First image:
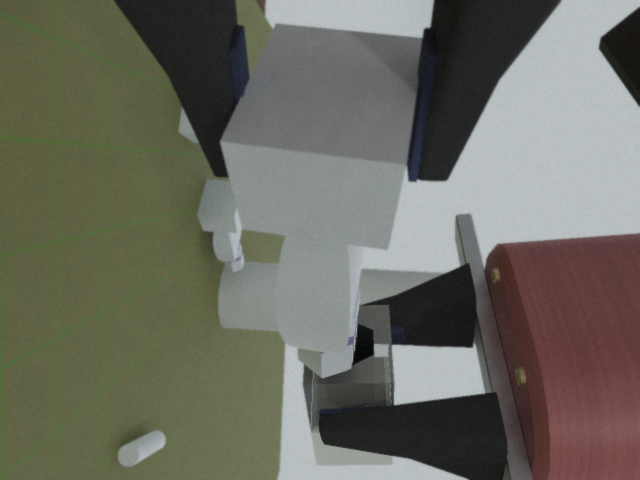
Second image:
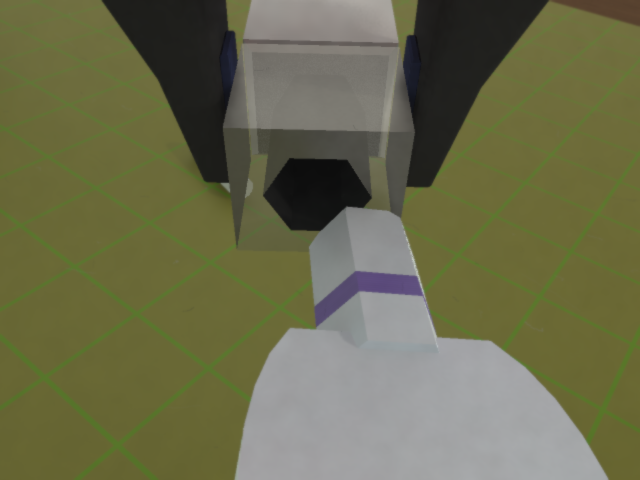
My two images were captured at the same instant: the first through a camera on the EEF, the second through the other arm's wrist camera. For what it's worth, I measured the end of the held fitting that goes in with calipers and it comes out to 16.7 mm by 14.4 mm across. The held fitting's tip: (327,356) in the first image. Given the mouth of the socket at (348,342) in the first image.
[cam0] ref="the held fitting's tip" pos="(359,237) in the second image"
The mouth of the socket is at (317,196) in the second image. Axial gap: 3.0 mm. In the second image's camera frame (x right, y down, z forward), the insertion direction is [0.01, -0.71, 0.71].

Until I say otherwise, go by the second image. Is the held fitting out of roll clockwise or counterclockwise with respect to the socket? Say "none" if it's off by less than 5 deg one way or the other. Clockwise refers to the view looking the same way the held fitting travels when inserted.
clockwise

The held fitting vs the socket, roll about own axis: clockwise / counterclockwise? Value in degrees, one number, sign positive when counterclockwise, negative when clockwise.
-9

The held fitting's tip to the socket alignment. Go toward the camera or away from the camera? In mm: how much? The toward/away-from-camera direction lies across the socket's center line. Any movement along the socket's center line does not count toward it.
toward, 6.0 mm

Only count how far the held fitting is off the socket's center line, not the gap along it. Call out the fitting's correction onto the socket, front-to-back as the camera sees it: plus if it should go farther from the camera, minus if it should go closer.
-6.0 mm

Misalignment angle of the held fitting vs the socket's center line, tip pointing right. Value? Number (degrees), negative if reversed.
-5

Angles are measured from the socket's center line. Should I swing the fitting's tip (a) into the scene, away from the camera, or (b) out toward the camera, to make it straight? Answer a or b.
b

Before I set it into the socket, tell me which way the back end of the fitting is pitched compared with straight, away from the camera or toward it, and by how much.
Toward the camera by 4°

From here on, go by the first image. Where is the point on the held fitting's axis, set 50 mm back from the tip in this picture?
(329,237)

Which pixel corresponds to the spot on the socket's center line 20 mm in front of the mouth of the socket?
(344,297)

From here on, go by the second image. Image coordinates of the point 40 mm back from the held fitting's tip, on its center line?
(405,476)

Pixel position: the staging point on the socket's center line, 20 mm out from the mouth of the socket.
(315,296)

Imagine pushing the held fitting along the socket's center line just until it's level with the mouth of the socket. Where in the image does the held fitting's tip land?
(358,224)

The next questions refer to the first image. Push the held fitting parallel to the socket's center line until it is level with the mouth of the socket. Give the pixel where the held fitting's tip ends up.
(327,362)
